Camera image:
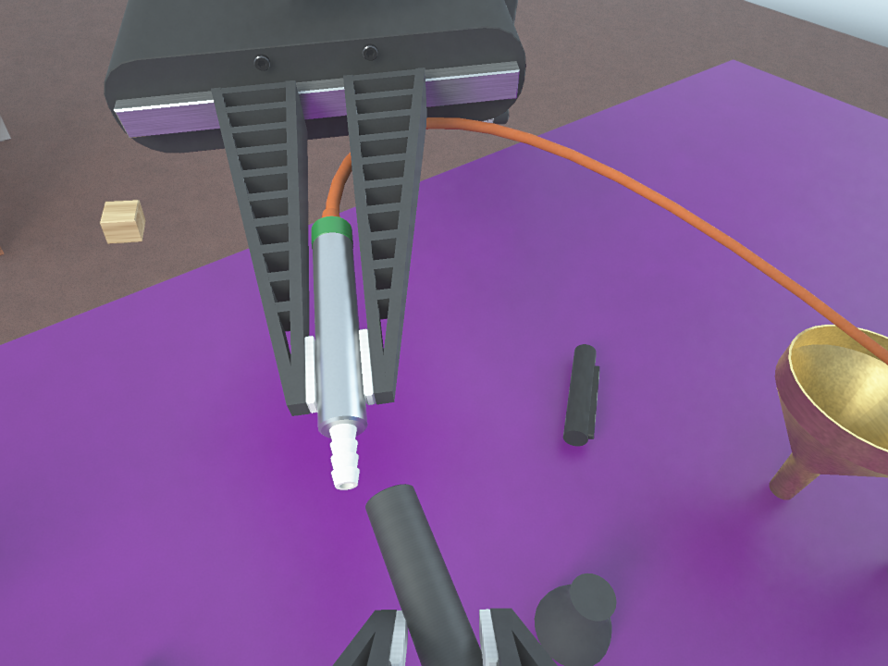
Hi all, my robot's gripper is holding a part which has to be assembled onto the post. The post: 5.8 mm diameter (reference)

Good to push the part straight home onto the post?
Not yet. Tilt the part's tail end 15° to the left and 3° away from the viewer, pivoting on its leading end. Move the part 9 mm to the left and 2 mm toward the viewer. Then push it straight on.

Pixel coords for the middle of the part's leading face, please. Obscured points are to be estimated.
(389, 497)

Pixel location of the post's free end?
(346, 485)

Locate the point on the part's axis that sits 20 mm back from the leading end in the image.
(425, 590)

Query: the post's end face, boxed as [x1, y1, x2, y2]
[335, 481, 357, 489]

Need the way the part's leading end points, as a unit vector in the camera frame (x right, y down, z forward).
[-0.39, -0.75, 0.54]

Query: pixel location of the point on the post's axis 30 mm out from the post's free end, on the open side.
(355, 646)

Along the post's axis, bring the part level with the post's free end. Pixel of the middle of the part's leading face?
(388, 484)

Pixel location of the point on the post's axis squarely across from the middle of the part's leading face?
(347, 498)
